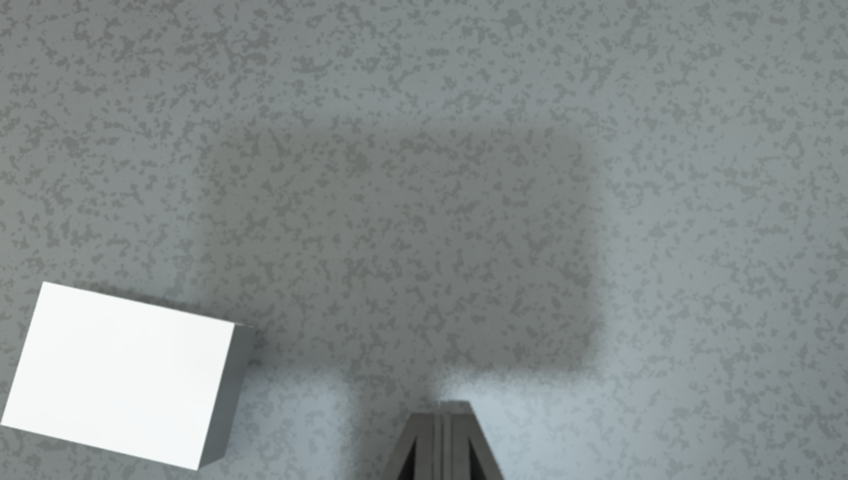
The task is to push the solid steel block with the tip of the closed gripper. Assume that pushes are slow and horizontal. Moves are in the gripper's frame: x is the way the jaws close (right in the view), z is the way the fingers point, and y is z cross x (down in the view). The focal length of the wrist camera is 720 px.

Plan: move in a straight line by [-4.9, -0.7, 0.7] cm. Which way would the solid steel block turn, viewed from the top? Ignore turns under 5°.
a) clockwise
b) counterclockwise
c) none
c

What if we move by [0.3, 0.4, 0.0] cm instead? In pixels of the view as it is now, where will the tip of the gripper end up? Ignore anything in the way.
[458, 458]
